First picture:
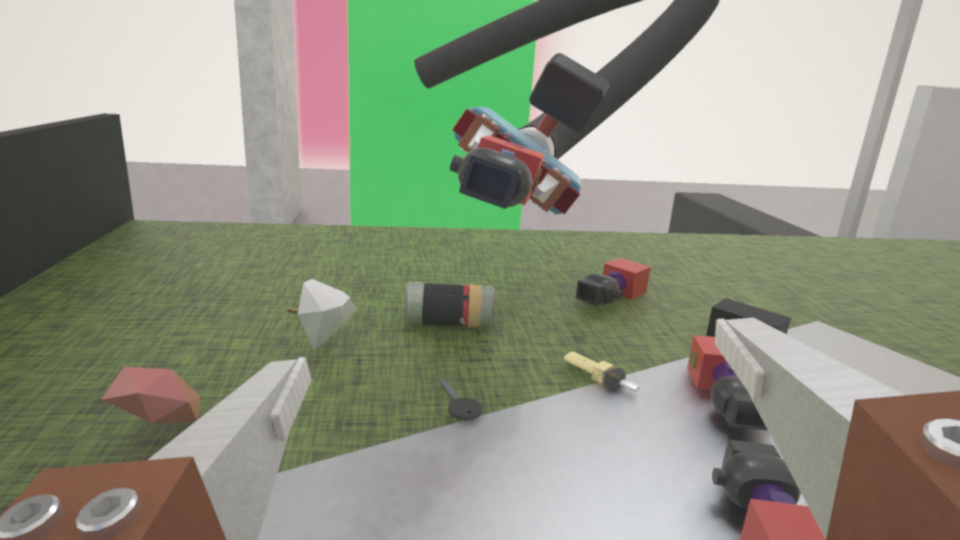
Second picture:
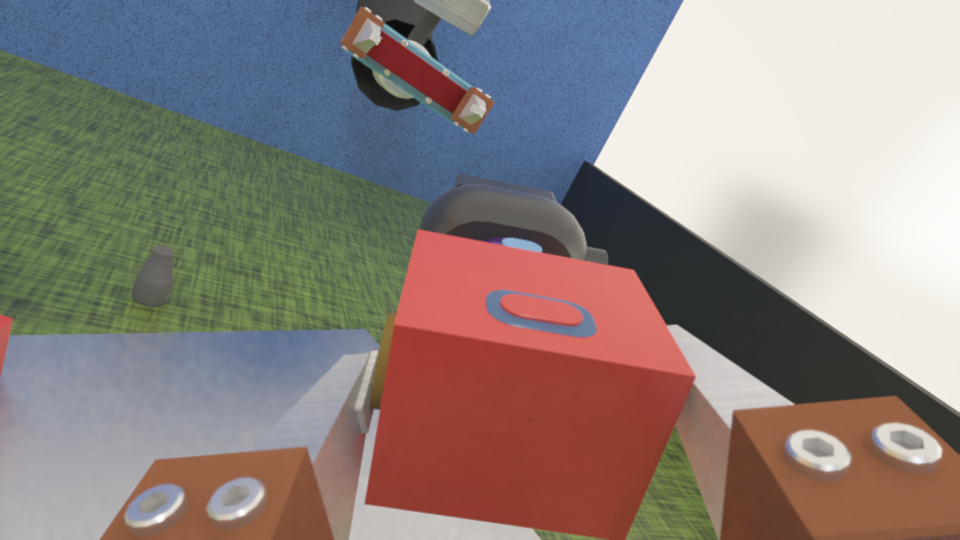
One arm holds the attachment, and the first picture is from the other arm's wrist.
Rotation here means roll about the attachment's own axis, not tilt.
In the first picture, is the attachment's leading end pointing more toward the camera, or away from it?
toward

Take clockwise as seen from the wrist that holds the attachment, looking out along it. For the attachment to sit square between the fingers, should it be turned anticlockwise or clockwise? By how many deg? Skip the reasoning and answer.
anticlockwise, 18°

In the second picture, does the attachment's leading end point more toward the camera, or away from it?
away
